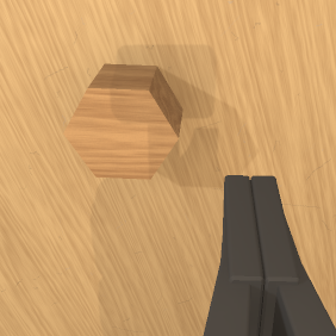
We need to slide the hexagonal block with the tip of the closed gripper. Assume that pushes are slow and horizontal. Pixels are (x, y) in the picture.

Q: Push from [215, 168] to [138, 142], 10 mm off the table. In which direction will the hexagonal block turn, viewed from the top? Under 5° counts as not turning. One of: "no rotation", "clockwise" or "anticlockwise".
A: clockwise
